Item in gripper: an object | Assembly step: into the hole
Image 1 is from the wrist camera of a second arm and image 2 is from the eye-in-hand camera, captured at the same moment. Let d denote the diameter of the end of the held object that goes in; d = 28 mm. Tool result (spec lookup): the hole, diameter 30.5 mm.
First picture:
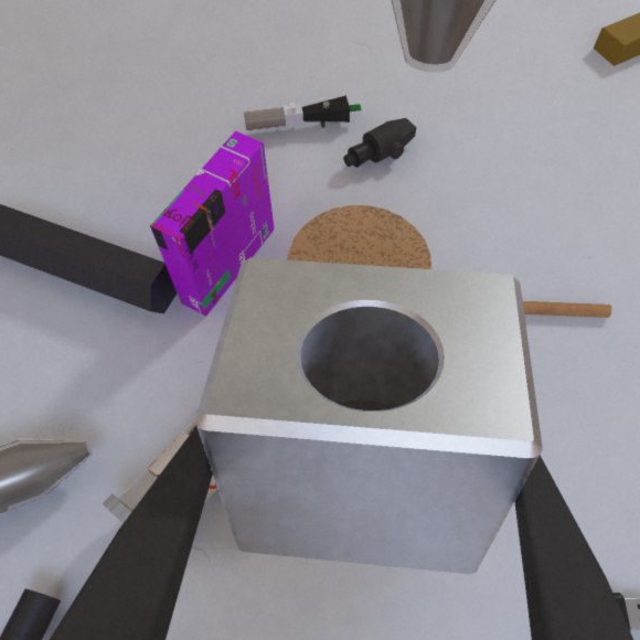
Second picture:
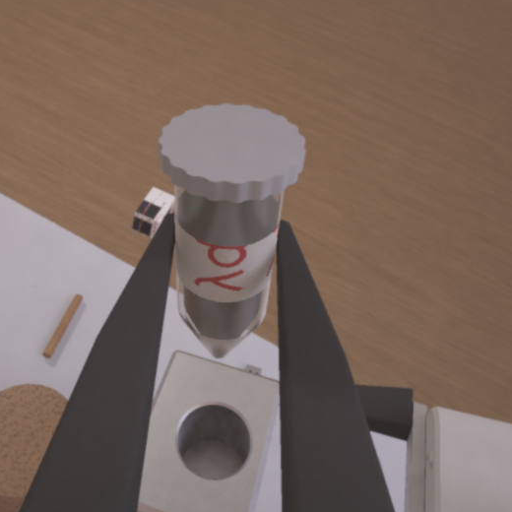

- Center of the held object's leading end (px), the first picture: (429, 60)
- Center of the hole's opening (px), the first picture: (369, 351)
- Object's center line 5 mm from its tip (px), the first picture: (436, 20)
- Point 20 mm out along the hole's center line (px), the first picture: (374, 282)
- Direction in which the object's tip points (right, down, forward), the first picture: [-0.05, 0.61, 0.79]
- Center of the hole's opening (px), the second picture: (214, 438)
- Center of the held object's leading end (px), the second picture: (218, 349)
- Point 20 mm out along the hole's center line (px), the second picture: (215, 416)
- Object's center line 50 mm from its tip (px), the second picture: (225, 245)
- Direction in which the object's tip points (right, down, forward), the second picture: [0.00, 0.77, 0.64]
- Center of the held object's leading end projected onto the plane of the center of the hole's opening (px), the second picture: (214, 425)
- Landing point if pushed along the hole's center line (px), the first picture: (393, 347)
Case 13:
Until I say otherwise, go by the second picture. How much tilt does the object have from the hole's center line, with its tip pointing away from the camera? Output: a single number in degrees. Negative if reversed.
-3
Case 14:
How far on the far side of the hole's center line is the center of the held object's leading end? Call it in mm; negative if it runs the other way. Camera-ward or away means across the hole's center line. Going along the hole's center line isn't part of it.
+5.5
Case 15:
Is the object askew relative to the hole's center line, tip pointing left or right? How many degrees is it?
0°
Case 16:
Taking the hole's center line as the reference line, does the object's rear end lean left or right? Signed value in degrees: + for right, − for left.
0
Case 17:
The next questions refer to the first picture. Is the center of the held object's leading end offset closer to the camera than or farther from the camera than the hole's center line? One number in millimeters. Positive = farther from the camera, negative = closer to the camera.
+1.7
